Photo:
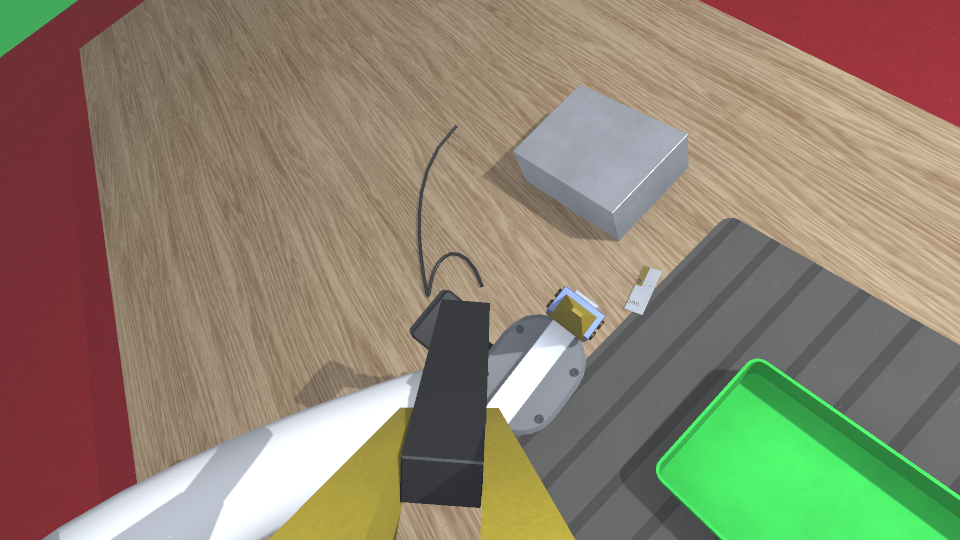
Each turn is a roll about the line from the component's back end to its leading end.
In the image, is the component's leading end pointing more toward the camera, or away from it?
Away

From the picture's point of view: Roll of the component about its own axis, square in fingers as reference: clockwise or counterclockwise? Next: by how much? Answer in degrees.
Clockwise, 5°

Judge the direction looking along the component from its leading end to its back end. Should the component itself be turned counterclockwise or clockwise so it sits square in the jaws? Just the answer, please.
Clockwise
